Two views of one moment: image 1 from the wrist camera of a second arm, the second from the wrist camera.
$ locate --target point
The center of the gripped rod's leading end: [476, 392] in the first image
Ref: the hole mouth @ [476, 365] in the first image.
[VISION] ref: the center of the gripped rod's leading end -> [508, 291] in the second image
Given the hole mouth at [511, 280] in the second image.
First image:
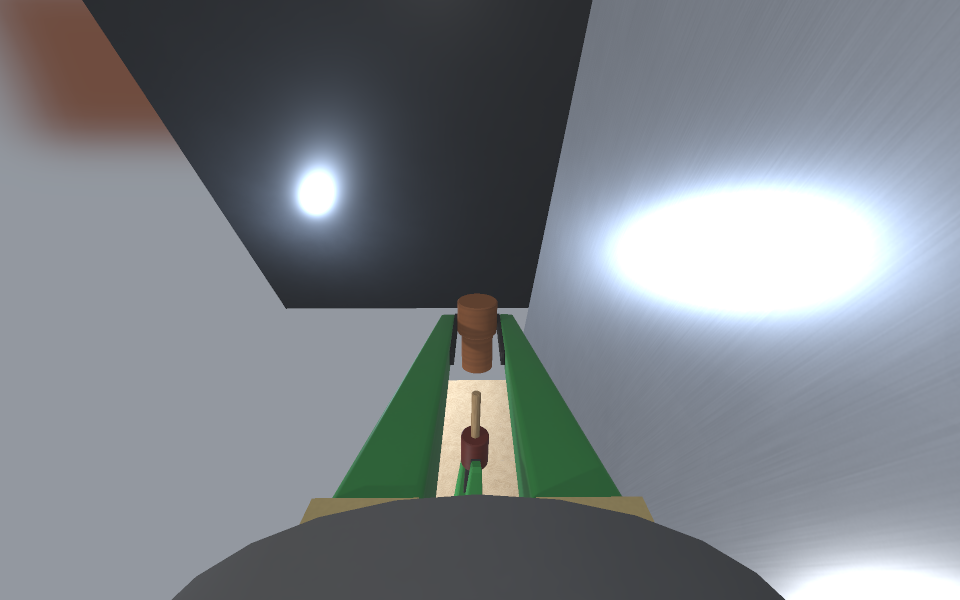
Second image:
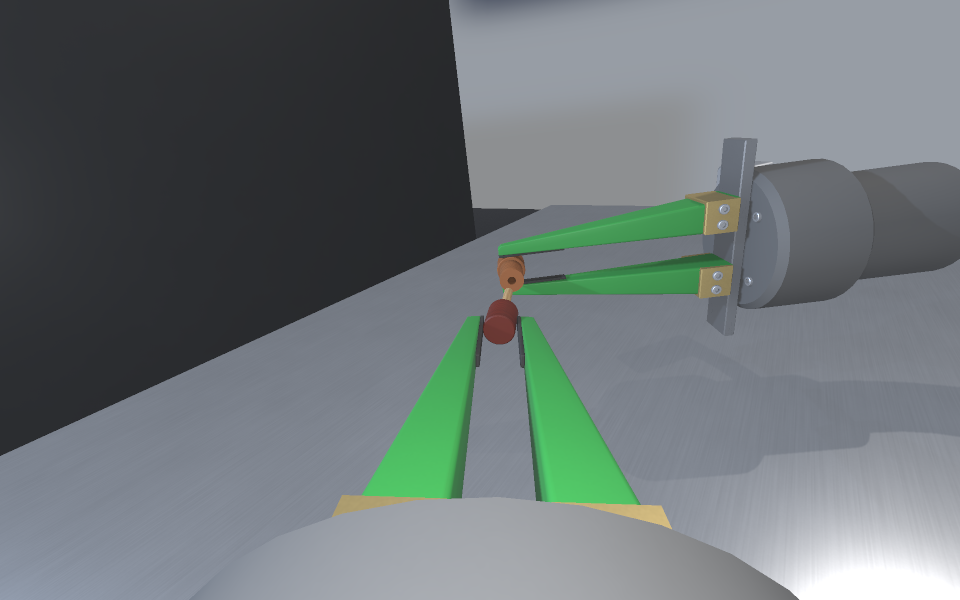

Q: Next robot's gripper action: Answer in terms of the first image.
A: Swing the gripped rod's back end 6° closer to the camera, pivoting on its tip. Move the gripped rod 2 mm closer to the camera. Then guide it straight in.
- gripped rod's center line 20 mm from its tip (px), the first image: [475, 426]
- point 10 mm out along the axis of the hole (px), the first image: [476, 385]
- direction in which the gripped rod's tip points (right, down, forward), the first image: [0.03, -0.88, -0.48]
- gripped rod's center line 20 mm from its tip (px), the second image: [504, 307]
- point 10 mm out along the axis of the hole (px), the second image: [512, 287]
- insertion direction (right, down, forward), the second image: [0.05, -0.39, 0.92]
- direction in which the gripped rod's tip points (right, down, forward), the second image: [0.15, -0.38, 0.91]
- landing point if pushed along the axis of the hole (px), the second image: [508, 280]
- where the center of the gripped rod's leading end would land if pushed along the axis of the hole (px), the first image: [476, 362]

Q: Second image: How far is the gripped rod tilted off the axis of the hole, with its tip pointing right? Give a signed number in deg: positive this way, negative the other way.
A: 6

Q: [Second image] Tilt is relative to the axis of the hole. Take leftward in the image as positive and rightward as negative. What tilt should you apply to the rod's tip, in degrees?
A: 6°
